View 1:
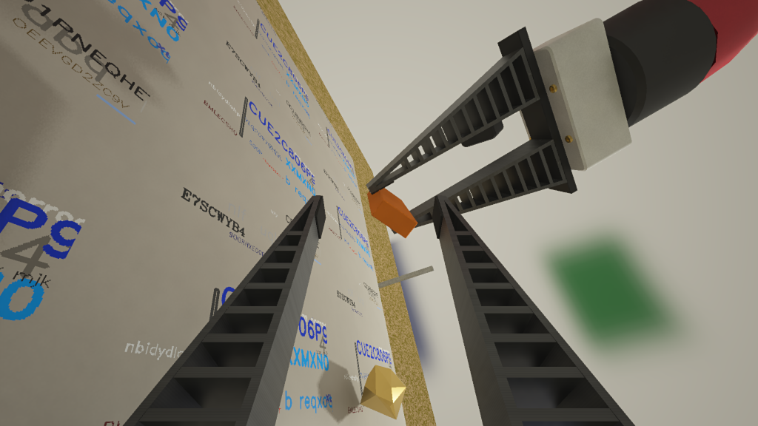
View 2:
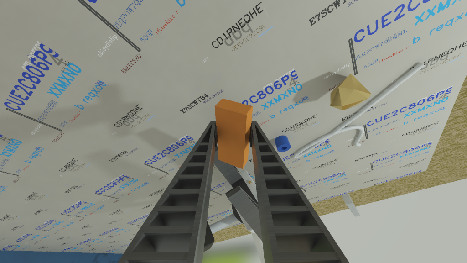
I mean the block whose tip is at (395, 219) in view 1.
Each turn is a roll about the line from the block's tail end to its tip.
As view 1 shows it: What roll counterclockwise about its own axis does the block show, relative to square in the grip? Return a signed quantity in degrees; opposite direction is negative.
+25

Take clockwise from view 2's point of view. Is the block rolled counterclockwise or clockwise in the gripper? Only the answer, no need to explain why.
Clockwise

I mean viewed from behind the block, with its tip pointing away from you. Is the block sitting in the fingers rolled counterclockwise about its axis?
No
